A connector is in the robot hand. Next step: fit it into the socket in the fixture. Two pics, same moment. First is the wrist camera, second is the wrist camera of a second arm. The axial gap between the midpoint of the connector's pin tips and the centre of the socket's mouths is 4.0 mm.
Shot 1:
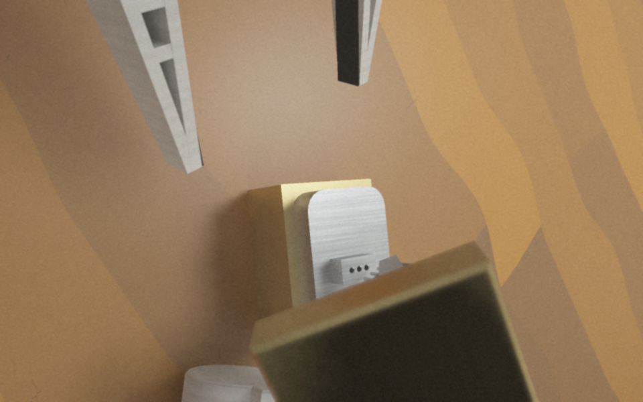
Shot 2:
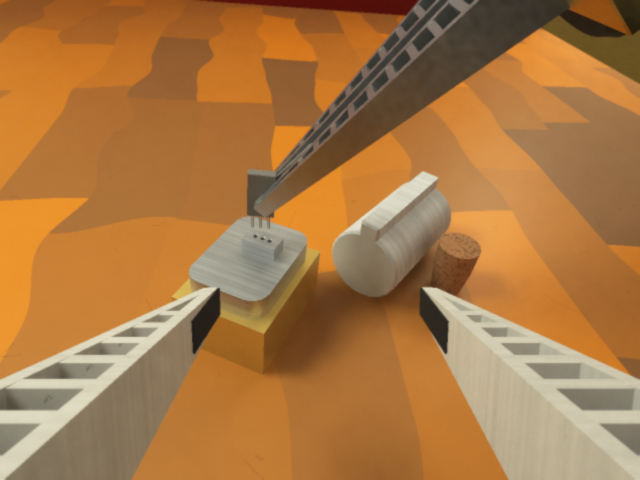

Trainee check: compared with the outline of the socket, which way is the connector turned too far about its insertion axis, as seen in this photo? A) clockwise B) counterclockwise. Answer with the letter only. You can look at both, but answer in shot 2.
B
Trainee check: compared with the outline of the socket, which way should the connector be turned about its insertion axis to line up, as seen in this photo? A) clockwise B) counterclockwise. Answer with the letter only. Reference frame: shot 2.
A
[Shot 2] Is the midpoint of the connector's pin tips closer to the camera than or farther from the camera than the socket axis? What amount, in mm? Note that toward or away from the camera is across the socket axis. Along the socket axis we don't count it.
Farther, 2.6 mm
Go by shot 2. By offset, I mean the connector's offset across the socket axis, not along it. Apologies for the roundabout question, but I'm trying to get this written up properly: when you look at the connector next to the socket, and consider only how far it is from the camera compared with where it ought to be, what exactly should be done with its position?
Move it closer to the camera
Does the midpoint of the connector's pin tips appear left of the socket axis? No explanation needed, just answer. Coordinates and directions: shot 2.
Yes
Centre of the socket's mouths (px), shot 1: (359, 269)
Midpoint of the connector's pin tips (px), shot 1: (371, 273)
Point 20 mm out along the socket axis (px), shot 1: (397, 271)
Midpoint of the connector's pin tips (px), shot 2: (260, 227)
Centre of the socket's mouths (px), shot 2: (262, 238)
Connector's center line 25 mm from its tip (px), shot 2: (262, 177)
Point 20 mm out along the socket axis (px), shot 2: (263, 200)
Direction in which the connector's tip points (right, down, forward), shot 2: [-0.11, 0.80, 0.59]
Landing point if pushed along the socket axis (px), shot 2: (260, 234)
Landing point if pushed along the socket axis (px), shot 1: (364, 273)
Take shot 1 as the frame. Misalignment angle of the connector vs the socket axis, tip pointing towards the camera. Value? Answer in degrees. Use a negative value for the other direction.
0
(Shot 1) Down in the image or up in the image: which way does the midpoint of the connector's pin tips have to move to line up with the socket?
Up
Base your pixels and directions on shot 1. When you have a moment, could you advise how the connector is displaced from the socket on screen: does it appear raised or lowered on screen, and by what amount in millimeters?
Lowered, 1.4 mm
